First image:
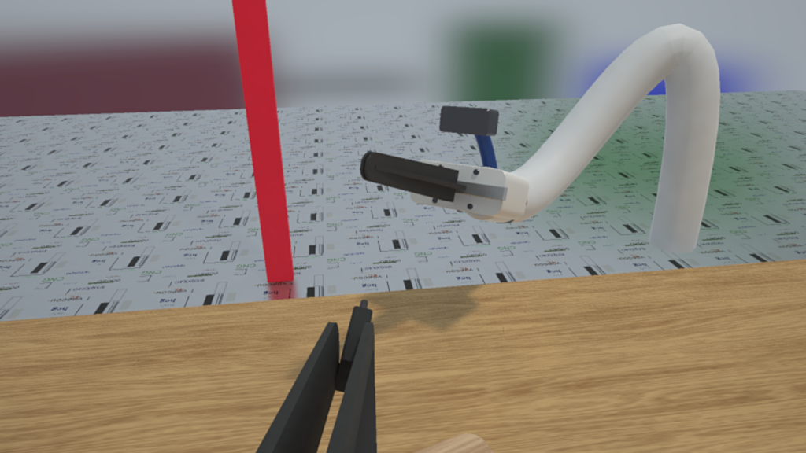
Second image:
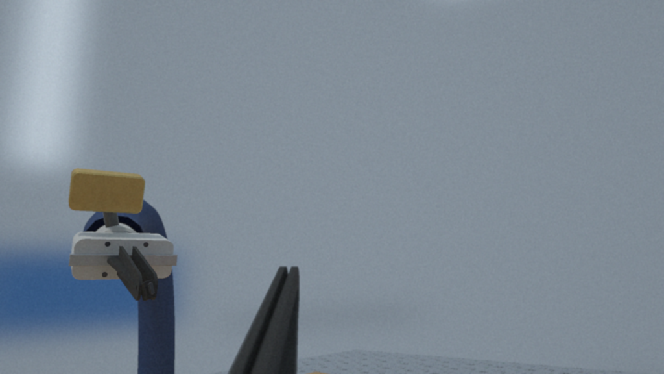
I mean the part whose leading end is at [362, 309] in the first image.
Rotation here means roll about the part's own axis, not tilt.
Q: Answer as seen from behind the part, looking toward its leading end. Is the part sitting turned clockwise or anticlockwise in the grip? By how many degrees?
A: Clockwise, 14.7°

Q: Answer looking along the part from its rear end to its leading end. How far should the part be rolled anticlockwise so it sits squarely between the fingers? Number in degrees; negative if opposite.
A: 14.7

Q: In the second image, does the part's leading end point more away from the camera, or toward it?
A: Toward

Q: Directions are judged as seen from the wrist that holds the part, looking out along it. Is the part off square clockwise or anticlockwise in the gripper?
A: Clockwise

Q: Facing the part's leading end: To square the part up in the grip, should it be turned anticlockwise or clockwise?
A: Clockwise
